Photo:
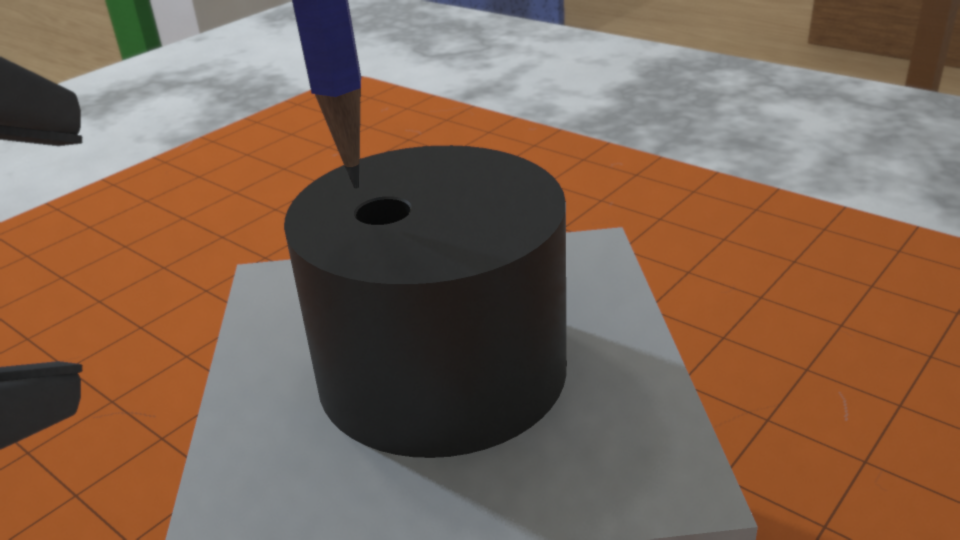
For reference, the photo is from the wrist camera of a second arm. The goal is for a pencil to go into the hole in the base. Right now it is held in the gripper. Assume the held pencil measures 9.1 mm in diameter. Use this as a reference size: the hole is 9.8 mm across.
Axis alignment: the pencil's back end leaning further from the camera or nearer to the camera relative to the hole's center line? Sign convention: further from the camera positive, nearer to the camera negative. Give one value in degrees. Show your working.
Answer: If it were straight, the pencil would be seen about 63° from end-on
It's seen about 60° from end-on
Its back end leans 63 - 60 = 3° nearer to the camera, so its leading end points further from the camera
Answer: -3
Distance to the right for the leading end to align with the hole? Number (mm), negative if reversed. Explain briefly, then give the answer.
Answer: Leading end at (356, 187), hole at (383, 210)
Gap along the axis ≈ 6.3 mm
Pushed straight in, it lands at (361, 218)
Its miss has a component of 22.9 px to the left
Scale that way ≈ 5.63 px/mm
Offset = 22.9 / 5.63 = 4.1 mm
Answer: 4.1
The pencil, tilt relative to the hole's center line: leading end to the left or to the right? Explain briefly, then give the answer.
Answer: Leading end at (356, 187)
30 mm back along its center line: (324, 19)
If it were straight, that would be at (330, 15)
The difference has a component of 6.4 px to the left
At about 6.54 px/mm, that's 6.4 / 6.54 = 1.0 mm
Its back end leans asin(1.0 / 30) = 2° that way, so its leading end points to the right
Answer: Right
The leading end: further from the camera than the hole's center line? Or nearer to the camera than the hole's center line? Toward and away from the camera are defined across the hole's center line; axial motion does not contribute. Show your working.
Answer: Leading end at (356, 187), hole at (383, 210)
Gap along the axis ≈ 6.3 mm
Pushed straight in, it lands at (361, 218)
Its miss has a component of 5.4 px nearer to the camera
Scale that way ≈ 2.7 px/mm
Offset = 5.4 / 2.7 = 2.0 mm
Answer: Nearer
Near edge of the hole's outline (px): (385, 223)
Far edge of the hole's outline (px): (380, 197)
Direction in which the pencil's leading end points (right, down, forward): [0.08, 0.80, 0.59]
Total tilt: 3°
